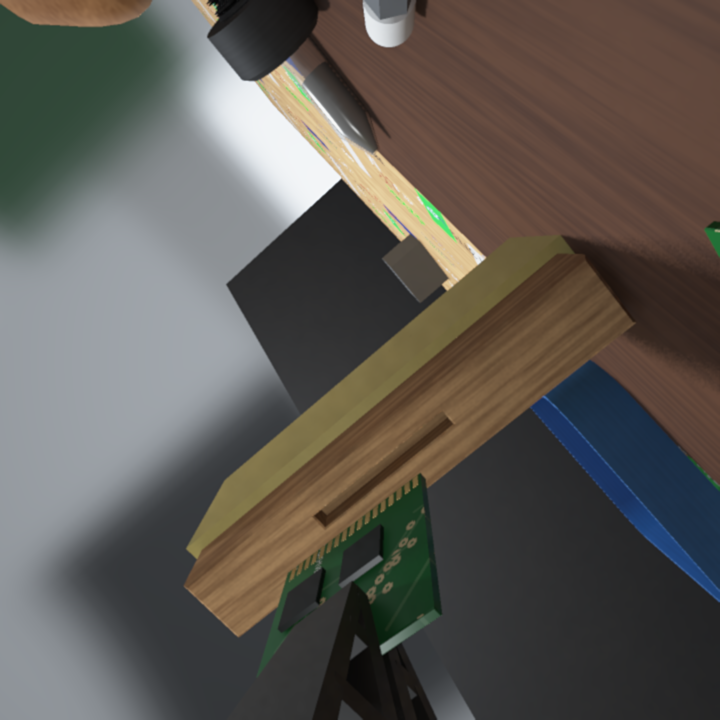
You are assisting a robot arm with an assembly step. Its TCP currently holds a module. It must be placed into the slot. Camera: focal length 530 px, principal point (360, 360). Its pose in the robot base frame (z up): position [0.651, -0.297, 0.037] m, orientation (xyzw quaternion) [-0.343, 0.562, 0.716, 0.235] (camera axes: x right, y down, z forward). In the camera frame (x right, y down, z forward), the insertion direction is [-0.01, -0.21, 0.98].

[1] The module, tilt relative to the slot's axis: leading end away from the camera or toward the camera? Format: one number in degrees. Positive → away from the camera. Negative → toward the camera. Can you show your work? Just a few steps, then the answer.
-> If it were straight, the module would be seen about 30° from end-on
It's seen about 32° from end-on
Its back end leans 32 - 30 = 2° away from the camera, so its leading end points toward the camera
Answer: -2
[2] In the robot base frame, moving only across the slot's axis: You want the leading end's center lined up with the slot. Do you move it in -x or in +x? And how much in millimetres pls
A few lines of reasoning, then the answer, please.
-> Move right ≈ 6.5 mm, along [-0.62, -0.04, -0.78]
Move away from the camera ≈ -5.4 mm, along [-0.78, -0.05, 0.62]
x: 6.5 × -0.62 + -5.4 × -0.78 = 0.2 mm
Answer: +x, 0.2 mm
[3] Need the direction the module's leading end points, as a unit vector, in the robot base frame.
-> [-0.08, 0.99, -0.08]
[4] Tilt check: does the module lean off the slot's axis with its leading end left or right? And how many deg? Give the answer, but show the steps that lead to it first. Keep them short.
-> Leading end at (354, 526)
10 mm back along its center line: (350, 557)
If it were straight, that would be at (354, 555)
The difference has a component of 3.8 px left
At about 5.53 px/mm, that's 3.8 / 5.53 = 0.7 mm
Its back end leans asin(0.7 / 10) = 4° that way, so its leading end points right
Answer: right, 4°
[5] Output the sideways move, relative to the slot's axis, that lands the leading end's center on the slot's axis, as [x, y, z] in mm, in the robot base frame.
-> [0.3, 0.0, -8.4]
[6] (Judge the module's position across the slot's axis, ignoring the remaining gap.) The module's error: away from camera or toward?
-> Away from the camera.
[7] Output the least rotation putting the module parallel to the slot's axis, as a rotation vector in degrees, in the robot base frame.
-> [5, 0, -1]
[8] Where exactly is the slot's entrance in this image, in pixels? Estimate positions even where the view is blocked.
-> (382, 471)
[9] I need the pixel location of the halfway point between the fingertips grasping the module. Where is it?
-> (342, 622)
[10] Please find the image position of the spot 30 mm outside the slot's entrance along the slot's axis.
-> (390, 545)
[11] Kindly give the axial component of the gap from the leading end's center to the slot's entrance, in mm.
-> 13.7 mm
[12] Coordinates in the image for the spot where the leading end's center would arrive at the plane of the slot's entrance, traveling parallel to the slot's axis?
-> (354, 495)
